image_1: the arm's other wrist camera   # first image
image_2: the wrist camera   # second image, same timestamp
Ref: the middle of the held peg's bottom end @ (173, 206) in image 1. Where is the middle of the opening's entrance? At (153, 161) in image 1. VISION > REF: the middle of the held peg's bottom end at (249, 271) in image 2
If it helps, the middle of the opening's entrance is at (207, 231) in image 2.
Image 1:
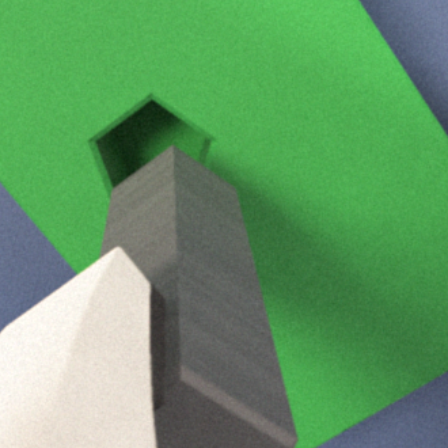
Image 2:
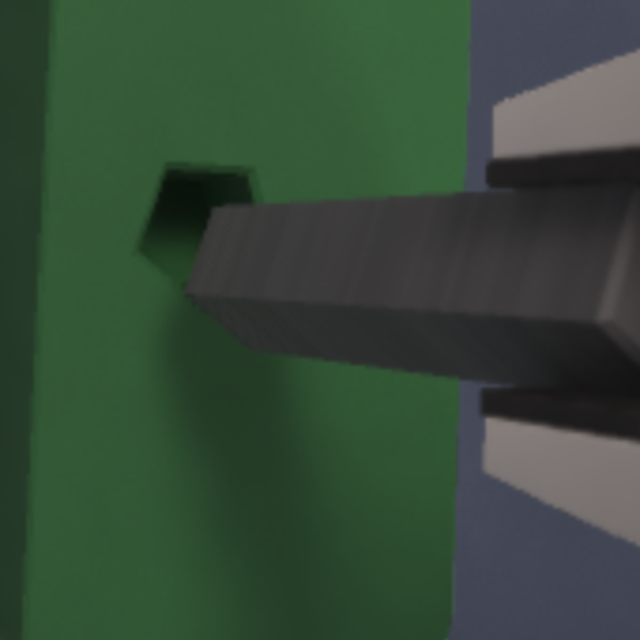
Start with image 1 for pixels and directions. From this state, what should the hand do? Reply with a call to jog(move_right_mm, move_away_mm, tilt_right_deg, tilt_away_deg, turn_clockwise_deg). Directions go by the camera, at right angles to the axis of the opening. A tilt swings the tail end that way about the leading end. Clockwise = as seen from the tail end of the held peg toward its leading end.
jog(-4.5, -2.9, -3, 3, 0)
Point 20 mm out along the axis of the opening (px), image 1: (144, 199)
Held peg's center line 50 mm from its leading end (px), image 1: (177, 340)
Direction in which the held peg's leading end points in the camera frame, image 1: [0.00, -0.37, 0.93]
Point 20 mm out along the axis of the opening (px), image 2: (269, 229)
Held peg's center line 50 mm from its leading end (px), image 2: (488, 279)
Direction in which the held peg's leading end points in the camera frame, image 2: [-0.42, 0.04, 0.90]
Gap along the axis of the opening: 12.2 mm
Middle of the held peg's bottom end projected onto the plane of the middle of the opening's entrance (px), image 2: (213, 270)
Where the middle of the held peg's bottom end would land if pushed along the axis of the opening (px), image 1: (177, 182)
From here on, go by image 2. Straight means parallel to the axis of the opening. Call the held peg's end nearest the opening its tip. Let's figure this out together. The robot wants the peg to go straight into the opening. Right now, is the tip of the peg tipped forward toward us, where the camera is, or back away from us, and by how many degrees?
Forward toward us, 3.8 degrees.
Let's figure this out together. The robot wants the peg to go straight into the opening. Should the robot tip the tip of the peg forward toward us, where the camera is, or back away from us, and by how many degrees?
Back away from us, 3.8 degrees.
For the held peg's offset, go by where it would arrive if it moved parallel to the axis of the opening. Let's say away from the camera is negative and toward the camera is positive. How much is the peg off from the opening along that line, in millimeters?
-0.7 mm
